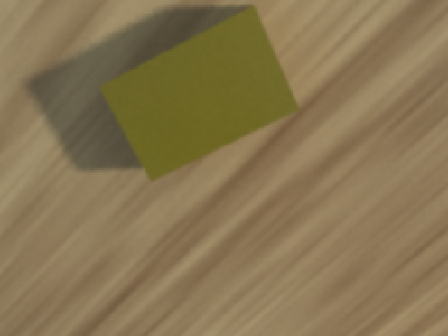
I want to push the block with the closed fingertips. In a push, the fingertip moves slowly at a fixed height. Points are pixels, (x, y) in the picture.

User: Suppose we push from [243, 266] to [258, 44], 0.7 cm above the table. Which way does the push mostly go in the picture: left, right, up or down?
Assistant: up

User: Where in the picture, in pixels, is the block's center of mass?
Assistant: [201, 94]

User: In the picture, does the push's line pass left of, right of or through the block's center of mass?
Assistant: Right of it

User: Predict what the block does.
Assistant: It slides, and turns counterclockwise by about 40° (seen from above).
